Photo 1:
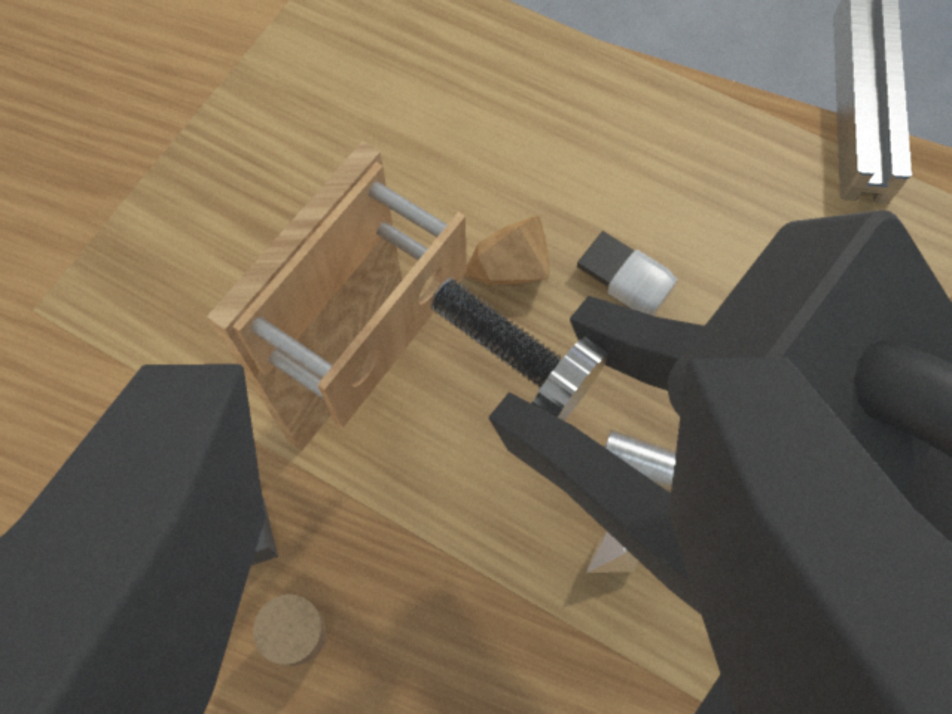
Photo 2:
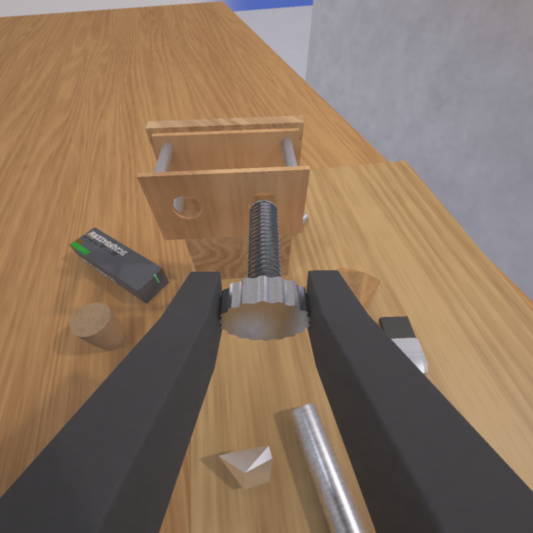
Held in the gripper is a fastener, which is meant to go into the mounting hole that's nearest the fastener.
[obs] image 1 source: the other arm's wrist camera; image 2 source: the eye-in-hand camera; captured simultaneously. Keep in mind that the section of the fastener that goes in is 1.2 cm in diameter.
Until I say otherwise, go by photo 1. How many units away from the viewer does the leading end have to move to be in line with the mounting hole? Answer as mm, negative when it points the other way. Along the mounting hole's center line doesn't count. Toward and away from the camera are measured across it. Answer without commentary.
0.0

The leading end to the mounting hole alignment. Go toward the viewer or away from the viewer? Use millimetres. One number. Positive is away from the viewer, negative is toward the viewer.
0.0

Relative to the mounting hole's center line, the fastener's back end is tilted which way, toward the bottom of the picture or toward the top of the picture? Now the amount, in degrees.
Down, 3.4°
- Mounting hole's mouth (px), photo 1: (430, 286)
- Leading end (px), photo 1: (441, 292)
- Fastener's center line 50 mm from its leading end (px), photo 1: (576, 391)
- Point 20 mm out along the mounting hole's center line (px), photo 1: (485, 321)
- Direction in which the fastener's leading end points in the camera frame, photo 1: [-0.78, -0.58, 0.22]
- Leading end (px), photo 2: (263, 210)
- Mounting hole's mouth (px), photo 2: (263, 204)
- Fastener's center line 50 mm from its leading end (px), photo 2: (264, 320)
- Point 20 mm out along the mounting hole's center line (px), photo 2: (266, 238)
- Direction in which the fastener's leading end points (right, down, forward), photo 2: [-0.01, -0.82, 0.58]
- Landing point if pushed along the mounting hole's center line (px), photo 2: (263, 204)
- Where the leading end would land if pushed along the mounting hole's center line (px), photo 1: (430, 286)
